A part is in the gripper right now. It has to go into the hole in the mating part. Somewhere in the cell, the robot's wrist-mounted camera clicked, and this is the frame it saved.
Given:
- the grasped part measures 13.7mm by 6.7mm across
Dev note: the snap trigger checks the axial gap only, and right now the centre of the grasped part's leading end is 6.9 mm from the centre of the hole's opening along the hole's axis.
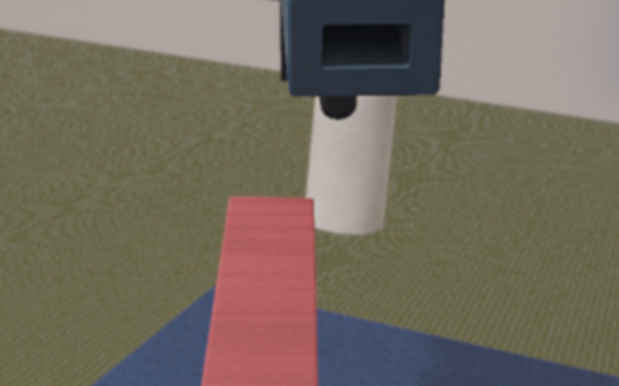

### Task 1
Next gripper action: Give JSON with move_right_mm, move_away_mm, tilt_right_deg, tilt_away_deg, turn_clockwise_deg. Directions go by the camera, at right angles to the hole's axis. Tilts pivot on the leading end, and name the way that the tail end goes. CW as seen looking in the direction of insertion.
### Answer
{"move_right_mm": 18.6, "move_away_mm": -24.0, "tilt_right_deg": 2, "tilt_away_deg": 3, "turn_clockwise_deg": 0}
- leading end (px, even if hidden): (271, 214)
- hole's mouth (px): (365, 46)
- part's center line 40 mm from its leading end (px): (263, 347)
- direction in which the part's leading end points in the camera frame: [0.05, -0.34, 0.94]
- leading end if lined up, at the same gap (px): (370, 61)
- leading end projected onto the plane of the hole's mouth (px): (271, 195)
